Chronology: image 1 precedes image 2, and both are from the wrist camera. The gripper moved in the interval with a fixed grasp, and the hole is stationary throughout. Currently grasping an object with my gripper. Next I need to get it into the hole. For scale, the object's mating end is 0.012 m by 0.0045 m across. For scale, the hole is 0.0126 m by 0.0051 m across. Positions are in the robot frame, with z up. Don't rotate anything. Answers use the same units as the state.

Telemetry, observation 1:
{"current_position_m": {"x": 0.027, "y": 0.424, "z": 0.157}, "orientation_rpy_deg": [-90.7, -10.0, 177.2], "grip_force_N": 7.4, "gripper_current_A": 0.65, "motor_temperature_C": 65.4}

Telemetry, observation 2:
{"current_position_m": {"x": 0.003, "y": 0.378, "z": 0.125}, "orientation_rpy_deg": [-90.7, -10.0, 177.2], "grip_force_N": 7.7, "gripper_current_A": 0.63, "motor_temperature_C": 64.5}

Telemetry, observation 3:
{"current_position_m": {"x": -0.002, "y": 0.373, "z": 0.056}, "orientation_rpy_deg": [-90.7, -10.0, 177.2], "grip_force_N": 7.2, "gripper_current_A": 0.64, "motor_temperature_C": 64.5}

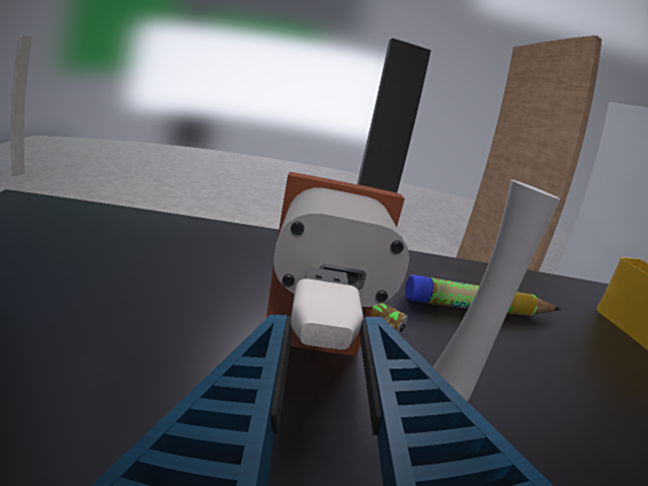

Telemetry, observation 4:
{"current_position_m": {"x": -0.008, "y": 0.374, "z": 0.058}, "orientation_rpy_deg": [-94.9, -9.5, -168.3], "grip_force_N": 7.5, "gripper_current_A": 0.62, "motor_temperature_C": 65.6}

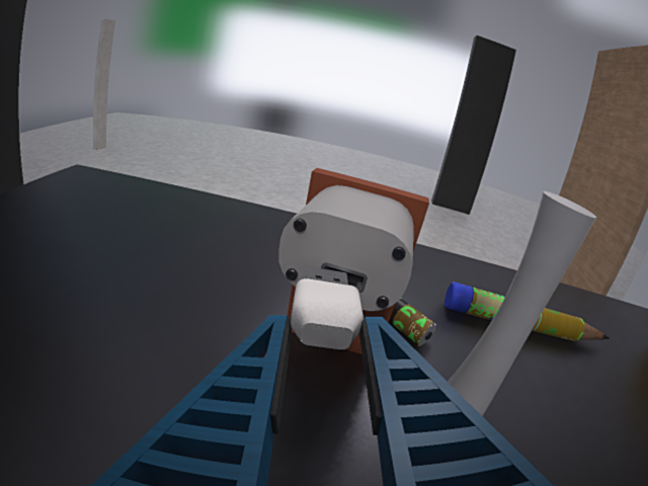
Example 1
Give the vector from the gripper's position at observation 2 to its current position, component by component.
{"x": -0.011, "y": -0.004, "z": -0.067}

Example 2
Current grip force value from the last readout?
7.5 N

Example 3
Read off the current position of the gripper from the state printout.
{"x": -0.008, "y": 0.374, "z": 0.058}
